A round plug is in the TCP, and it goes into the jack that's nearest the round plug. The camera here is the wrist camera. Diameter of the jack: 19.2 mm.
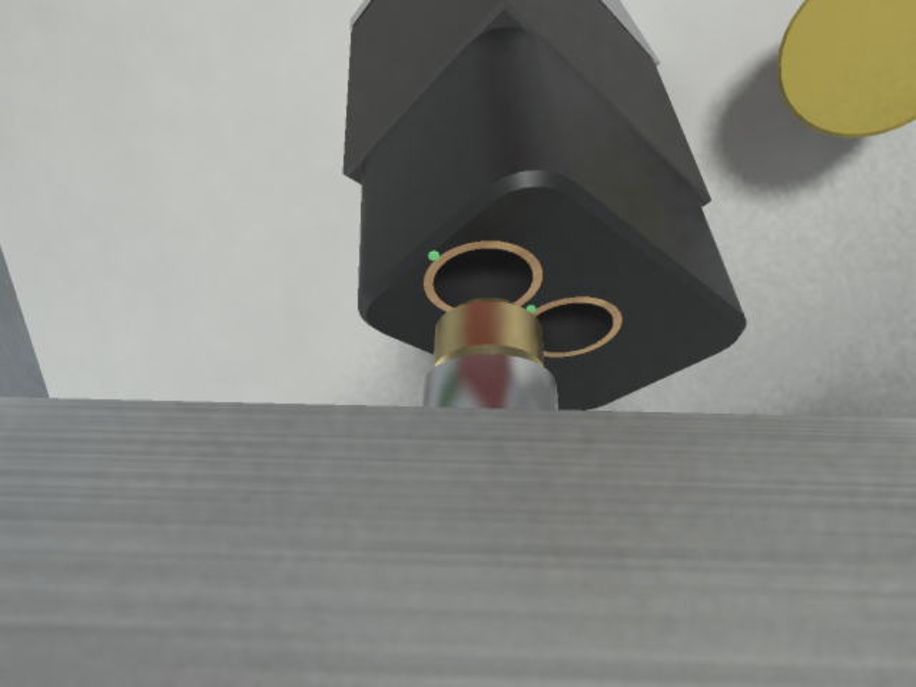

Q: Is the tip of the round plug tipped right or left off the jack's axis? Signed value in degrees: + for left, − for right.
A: -5
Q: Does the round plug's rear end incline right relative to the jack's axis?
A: No
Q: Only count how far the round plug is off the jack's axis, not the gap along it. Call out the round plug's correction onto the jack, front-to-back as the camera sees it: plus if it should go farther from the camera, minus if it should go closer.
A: +1.7 mm
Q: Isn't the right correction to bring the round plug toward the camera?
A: No
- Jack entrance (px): [483, 282]
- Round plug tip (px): [488, 319]
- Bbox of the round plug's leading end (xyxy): [451, 297, 524, 339]
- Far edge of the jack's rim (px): [486, 311]
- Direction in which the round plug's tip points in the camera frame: [0.03, -0.85, 0.52]
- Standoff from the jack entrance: 10.0 mm
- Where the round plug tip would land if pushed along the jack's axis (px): [483, 276]
